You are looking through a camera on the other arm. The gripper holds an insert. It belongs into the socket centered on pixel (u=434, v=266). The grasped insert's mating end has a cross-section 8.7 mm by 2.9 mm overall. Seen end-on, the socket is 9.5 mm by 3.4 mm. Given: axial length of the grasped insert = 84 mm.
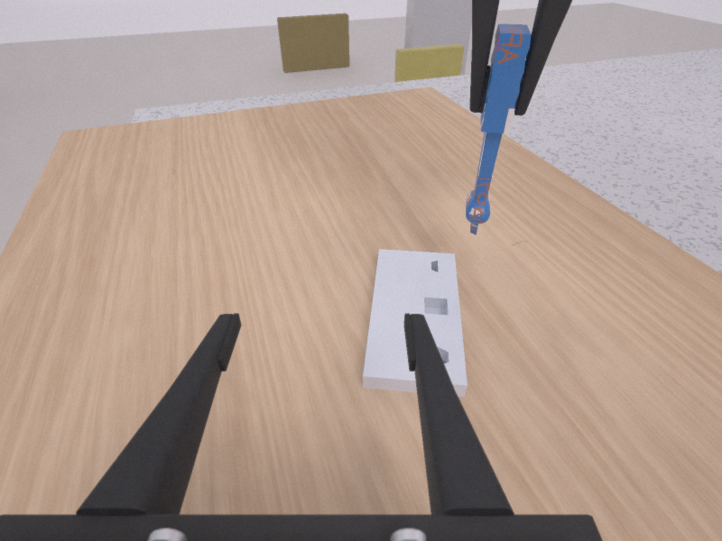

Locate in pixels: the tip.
(473, 229)
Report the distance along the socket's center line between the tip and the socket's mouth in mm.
21 mm
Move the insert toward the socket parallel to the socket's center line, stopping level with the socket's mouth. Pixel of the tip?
(466, 264)
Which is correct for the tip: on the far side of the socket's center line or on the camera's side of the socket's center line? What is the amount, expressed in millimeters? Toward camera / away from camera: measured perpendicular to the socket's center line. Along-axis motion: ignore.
5 mm to the far side
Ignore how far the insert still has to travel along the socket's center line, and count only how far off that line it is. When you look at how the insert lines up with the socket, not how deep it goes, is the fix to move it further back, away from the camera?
No
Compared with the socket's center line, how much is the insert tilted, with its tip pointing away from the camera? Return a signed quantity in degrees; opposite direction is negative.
0
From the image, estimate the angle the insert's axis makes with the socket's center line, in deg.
0
